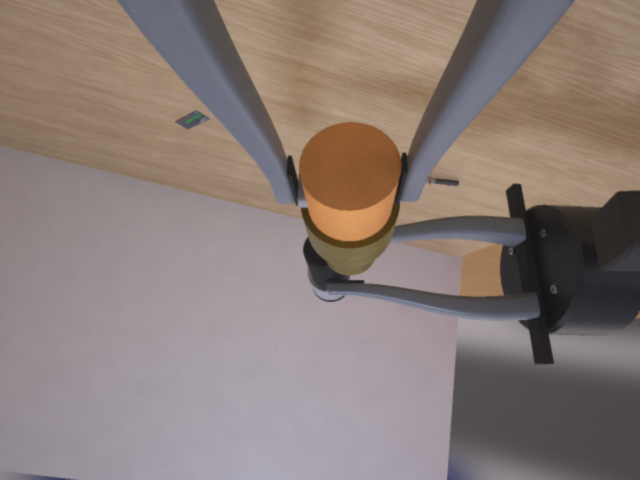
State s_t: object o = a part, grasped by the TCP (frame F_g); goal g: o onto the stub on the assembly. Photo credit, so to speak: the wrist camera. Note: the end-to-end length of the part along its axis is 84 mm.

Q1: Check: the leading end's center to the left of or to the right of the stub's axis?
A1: right
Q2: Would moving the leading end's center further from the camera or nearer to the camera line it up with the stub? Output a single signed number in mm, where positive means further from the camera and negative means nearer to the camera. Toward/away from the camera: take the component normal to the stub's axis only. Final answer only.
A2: 3.1
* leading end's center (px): [349, 249]
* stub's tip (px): [324, 247]
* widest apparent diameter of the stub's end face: 37 px
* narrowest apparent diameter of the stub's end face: 35 px
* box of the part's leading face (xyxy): [323, 224, 377, 275]
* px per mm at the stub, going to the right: 1.8
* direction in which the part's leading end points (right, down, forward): [0.08, 0.34, 0.94]
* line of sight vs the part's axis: 19°
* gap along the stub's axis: 2.7 mm
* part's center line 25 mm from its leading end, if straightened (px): [350, 232]
